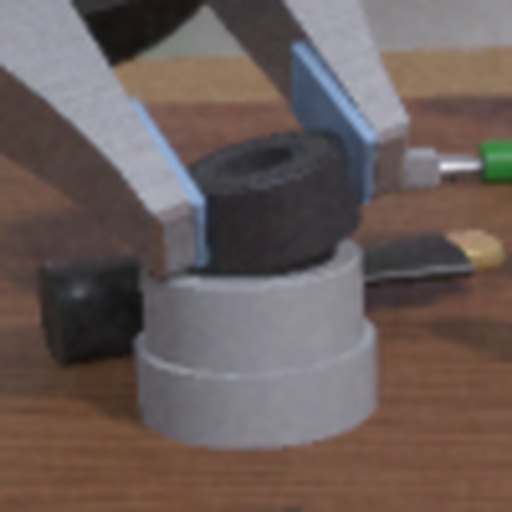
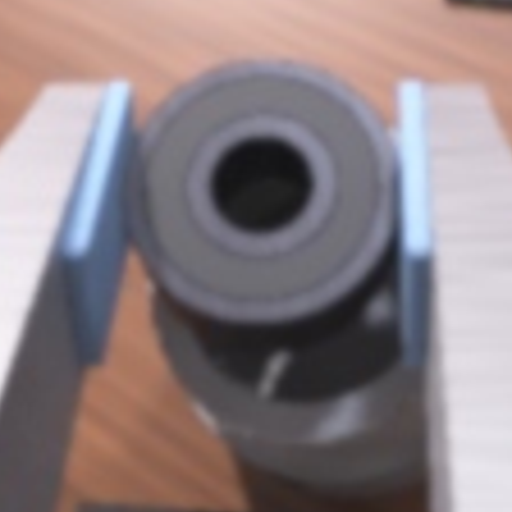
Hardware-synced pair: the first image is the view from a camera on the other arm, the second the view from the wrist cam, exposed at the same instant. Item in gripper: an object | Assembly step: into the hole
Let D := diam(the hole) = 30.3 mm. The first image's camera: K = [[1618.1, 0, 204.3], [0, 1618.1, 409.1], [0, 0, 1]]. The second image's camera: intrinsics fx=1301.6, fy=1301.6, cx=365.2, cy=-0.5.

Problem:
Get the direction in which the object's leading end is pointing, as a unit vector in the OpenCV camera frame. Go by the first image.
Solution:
[0.24, 0.88, 0.41]

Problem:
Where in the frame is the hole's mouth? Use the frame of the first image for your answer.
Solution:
(250, 254)

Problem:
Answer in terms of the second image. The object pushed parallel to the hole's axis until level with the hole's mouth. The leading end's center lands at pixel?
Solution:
(278, 235)

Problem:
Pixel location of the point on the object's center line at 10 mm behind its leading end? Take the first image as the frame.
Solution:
(264, 182)

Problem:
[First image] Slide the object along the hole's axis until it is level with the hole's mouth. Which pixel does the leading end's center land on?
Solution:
(279, 257)

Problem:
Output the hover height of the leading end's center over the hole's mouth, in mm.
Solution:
3.7

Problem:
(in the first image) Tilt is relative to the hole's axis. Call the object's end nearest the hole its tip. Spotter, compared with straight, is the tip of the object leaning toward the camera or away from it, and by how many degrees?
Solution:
Away from the camera, 4°

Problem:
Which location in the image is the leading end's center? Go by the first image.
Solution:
(278, 236)

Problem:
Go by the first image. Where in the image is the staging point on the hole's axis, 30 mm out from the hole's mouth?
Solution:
(241, 82)

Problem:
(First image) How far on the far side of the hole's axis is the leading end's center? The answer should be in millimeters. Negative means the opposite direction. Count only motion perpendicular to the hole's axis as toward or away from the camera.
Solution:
-2.5

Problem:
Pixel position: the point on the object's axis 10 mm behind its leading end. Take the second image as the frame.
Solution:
(264, 196)

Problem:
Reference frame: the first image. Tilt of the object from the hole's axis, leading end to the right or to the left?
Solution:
right

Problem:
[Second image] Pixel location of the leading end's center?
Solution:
(270, 225)

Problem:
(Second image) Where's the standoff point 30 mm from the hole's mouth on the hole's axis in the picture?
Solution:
(234, 179)

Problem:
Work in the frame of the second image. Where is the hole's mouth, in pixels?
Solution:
(308, 268)

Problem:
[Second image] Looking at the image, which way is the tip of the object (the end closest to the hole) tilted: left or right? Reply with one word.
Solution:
left

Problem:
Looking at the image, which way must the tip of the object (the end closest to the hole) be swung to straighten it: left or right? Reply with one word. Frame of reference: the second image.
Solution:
right

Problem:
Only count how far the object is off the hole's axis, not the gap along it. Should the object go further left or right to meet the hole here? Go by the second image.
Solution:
right

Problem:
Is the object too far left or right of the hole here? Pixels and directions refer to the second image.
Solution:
left
